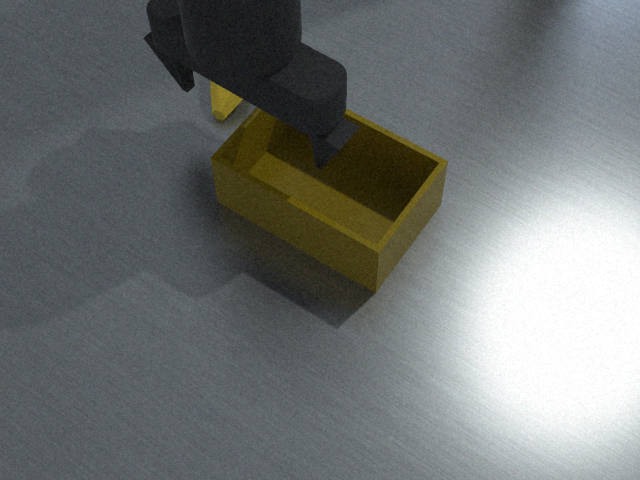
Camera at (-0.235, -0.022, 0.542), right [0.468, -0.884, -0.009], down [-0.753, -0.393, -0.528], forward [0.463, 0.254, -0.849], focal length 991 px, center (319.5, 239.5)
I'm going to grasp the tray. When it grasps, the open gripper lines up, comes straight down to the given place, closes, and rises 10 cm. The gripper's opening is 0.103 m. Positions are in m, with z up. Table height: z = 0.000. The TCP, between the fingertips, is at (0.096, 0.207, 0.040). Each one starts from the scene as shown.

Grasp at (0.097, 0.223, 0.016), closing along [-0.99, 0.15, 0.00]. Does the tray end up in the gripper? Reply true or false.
false

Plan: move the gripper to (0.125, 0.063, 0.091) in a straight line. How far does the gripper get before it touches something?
All the way

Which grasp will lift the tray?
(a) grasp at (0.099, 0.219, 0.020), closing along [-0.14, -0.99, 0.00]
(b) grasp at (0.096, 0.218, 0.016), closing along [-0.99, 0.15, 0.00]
(a)

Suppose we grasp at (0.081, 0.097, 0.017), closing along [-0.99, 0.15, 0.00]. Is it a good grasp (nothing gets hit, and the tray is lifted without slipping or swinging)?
Yes.

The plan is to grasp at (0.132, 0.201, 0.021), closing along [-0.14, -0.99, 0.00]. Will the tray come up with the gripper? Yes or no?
No

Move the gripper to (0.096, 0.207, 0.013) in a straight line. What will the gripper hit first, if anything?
Nothing

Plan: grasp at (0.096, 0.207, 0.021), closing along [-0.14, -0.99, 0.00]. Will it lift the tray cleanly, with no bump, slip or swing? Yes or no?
Yes

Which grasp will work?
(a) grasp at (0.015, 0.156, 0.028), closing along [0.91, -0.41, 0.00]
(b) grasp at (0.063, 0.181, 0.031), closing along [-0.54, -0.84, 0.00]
(a)

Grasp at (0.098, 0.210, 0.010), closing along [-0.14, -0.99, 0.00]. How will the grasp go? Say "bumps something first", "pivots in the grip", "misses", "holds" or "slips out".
holds
